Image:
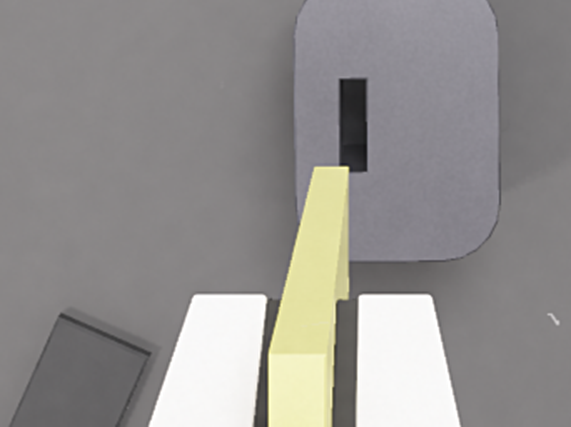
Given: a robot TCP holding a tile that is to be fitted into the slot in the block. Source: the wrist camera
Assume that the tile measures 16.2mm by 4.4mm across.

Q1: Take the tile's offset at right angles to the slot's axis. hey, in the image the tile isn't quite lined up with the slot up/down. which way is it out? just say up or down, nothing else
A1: down
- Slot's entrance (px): (353, 126)
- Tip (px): (331, 229)
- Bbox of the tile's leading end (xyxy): [314, 166, 348, 291]
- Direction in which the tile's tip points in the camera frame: [0.00, -0.02, 1.00]
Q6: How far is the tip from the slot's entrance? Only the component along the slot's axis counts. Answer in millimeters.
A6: Unclear from nearly end-on: roughly 40 to 63 mm. A side view would help.
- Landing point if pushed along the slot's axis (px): (341, 142)
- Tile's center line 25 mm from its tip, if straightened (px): (324, 287)
